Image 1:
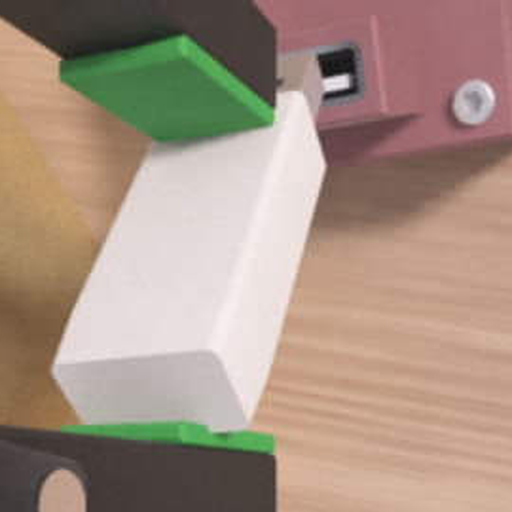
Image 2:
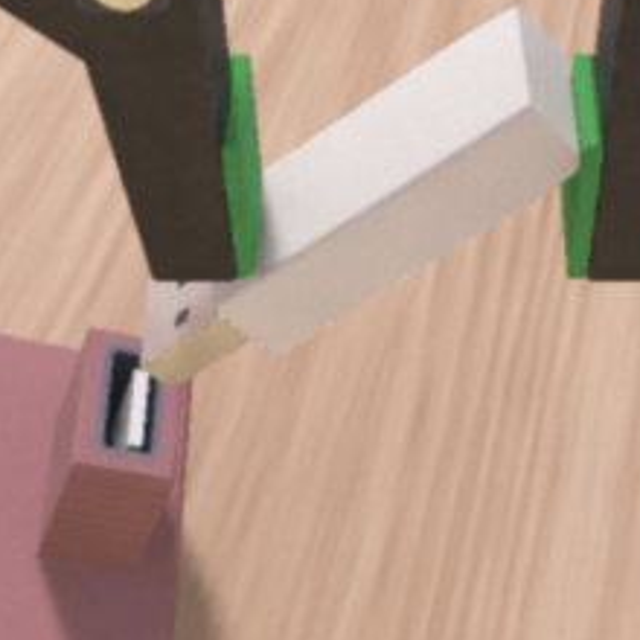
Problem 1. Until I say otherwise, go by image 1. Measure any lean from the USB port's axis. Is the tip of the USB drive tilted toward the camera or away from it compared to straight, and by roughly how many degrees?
Away from the camera, 9°

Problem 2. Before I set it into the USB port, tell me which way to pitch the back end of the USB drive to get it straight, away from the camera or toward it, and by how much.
Away from the camera by 9°

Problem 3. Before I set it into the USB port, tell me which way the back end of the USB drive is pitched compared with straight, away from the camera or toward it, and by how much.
Toward the camera by 9°

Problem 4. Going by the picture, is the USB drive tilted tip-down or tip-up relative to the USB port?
tip-up
